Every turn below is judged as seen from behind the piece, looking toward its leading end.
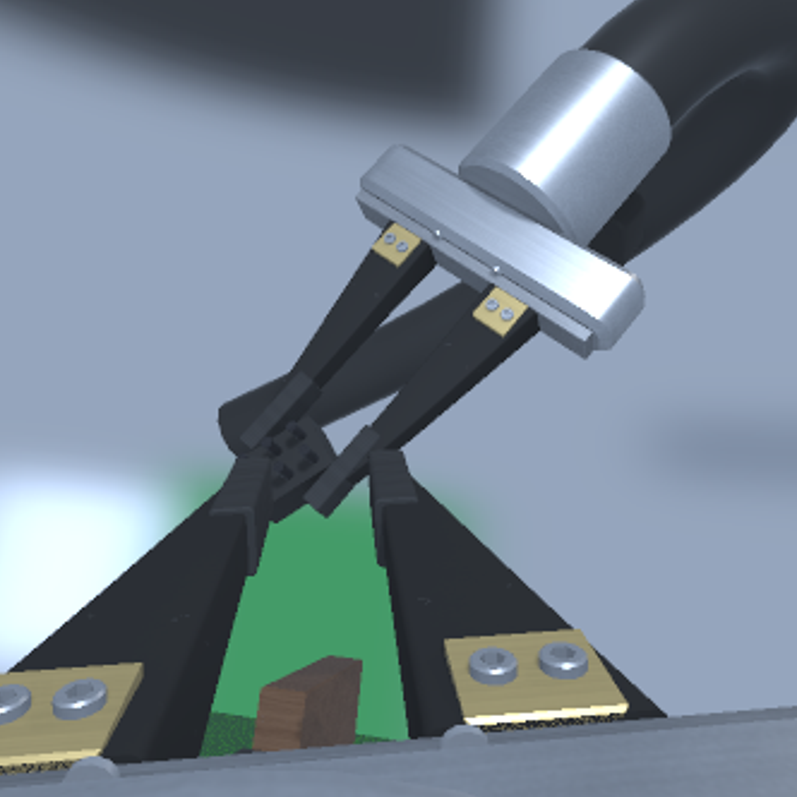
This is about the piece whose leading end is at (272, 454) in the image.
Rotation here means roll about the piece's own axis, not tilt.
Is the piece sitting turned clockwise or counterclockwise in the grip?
counterclockwise
